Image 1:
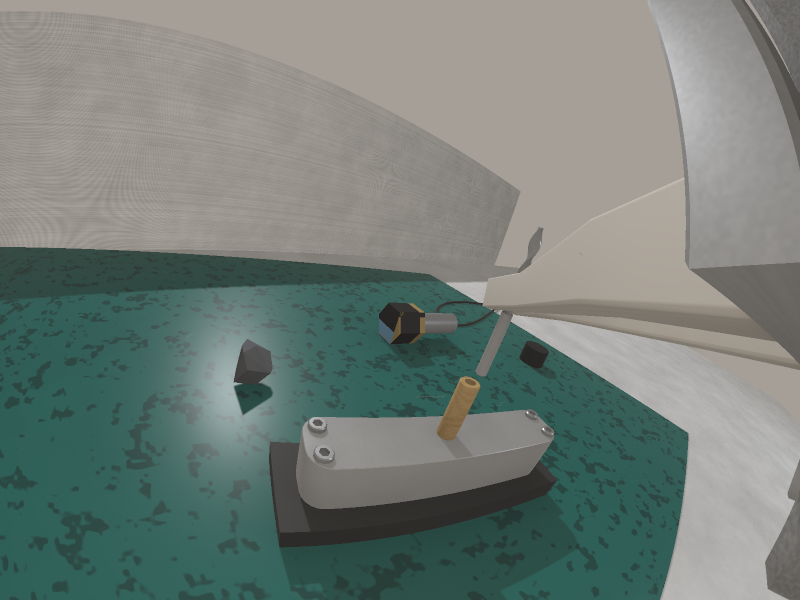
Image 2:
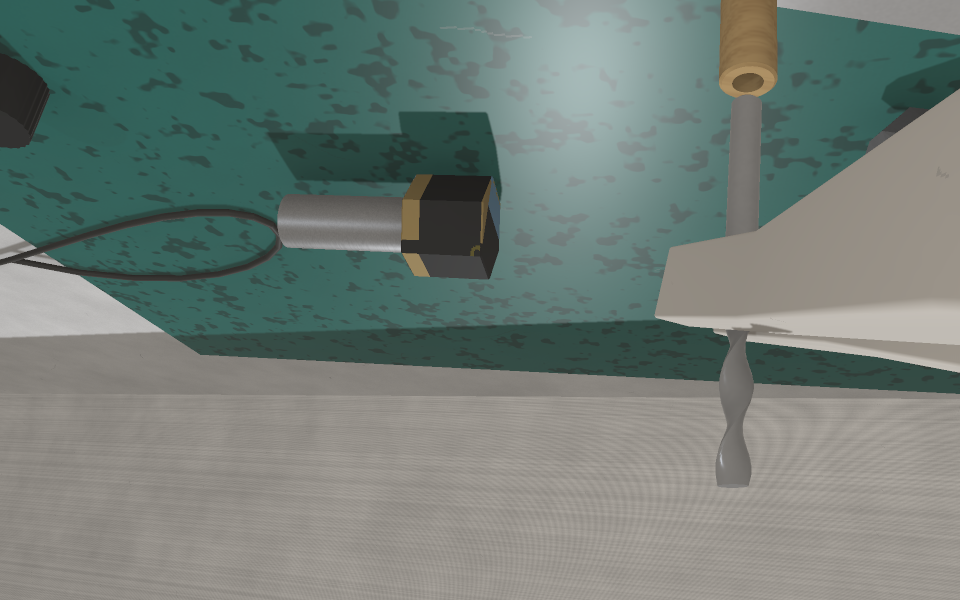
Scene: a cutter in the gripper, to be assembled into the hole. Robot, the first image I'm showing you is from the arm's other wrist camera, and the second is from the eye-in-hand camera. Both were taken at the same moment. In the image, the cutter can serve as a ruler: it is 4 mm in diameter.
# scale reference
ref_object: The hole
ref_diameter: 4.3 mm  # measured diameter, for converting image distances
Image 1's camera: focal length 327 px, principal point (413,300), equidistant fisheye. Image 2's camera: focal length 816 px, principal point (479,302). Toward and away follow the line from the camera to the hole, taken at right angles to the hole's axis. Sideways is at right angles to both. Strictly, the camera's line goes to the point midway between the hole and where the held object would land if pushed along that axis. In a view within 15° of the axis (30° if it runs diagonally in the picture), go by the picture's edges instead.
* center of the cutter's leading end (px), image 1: (480,374)
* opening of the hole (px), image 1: (470,382)
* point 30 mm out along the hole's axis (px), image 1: (503,305)
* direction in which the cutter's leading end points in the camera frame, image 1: [-0.31, 0.91, 0.28]
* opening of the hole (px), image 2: (747,82)
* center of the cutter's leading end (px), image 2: (746,101)
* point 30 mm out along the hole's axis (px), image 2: (746,273)
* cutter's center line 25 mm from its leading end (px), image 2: (740,265)
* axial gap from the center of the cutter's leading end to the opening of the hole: 0.48 cm
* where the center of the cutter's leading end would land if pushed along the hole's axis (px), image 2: (746,73)
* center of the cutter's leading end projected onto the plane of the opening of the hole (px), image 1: (475,385)

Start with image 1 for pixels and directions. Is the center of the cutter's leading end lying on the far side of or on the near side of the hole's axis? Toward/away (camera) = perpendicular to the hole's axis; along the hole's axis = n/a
near side

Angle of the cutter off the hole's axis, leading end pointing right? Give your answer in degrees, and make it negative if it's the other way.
0

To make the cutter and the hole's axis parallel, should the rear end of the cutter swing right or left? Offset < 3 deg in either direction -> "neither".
neither

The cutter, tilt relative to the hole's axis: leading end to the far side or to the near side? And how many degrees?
near side, 1 deg

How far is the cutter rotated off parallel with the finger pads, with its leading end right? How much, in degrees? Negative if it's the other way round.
-1
